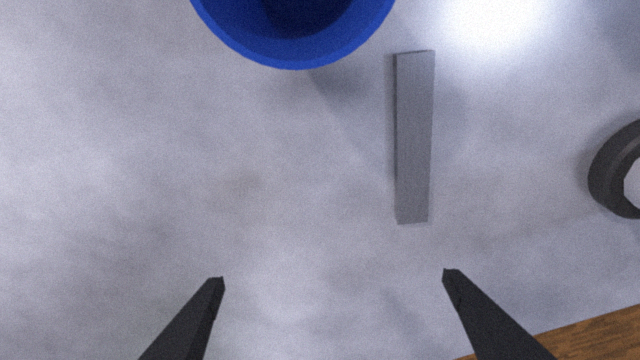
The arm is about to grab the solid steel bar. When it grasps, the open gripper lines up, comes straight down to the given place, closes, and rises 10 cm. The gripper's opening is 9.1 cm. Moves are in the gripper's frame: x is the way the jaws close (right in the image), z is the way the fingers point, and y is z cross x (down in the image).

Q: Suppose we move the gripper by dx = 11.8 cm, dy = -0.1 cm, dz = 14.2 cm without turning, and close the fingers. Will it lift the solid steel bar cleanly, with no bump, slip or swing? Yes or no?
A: No
